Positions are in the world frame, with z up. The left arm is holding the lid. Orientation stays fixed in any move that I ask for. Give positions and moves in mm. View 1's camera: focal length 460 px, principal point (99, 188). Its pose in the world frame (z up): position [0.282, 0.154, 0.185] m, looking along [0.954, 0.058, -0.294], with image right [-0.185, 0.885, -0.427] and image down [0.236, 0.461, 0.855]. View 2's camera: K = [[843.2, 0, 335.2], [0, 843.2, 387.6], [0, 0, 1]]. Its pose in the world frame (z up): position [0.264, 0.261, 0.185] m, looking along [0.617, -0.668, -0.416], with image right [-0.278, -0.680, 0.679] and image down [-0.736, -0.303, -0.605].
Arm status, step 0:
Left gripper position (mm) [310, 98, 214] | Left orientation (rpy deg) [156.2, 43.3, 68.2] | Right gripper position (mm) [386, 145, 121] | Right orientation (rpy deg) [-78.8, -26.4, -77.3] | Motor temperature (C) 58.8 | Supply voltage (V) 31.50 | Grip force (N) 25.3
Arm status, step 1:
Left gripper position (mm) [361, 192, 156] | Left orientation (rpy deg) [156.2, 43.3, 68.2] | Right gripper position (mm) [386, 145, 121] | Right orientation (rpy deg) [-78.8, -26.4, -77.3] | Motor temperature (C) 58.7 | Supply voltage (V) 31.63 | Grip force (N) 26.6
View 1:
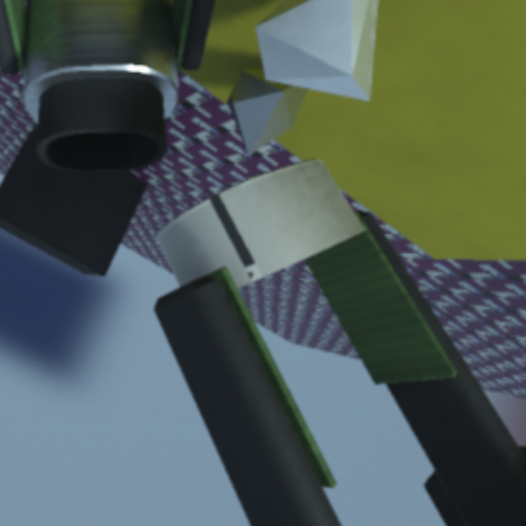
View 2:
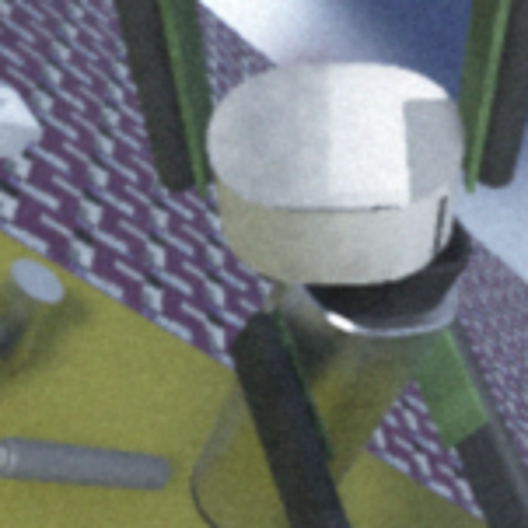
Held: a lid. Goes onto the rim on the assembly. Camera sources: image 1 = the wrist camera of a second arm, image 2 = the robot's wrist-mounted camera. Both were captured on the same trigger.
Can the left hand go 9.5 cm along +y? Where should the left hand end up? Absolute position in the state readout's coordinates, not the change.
[361, 287, 156]
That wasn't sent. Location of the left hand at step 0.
[310, 98, 214]
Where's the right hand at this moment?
[386, 145, 121]
